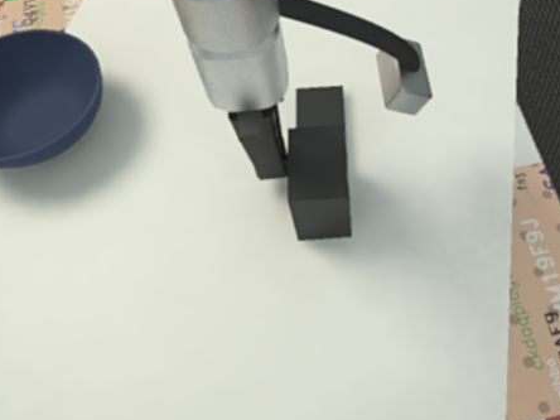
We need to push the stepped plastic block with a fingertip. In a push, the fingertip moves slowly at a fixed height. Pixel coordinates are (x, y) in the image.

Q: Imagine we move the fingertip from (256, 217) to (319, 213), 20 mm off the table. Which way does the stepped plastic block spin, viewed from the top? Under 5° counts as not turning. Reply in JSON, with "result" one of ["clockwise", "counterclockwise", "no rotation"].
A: {"result": "counterclockwise"}
